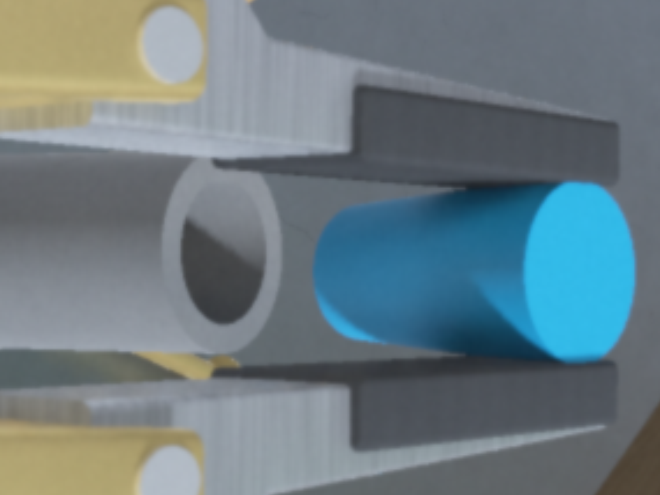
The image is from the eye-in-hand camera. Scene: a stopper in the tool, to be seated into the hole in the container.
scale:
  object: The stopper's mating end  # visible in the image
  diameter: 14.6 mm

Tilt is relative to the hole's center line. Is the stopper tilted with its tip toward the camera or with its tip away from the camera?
It's tilted 14° with its tip away from the camera.

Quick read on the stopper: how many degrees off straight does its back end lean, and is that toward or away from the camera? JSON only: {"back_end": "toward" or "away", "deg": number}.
{"back_end": "toward", "deg": 14}

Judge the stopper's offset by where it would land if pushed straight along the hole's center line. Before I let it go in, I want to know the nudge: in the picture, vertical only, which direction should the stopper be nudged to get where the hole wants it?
Up

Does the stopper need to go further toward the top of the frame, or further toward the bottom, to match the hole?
Further toward the top

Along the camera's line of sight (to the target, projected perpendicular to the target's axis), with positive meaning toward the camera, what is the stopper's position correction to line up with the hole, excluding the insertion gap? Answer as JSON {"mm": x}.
{"mm": -10}
